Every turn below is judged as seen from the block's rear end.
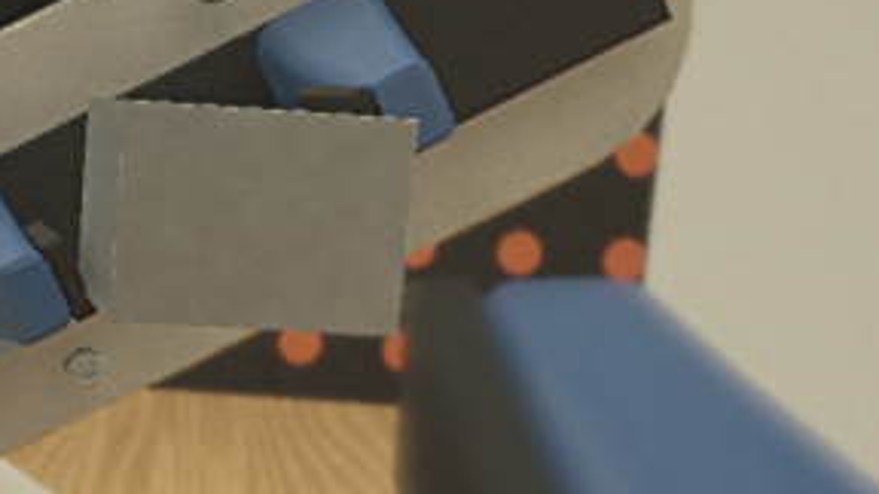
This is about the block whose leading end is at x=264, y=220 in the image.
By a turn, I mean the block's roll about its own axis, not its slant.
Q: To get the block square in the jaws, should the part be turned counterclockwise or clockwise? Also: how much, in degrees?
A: clockwise, 29.7°
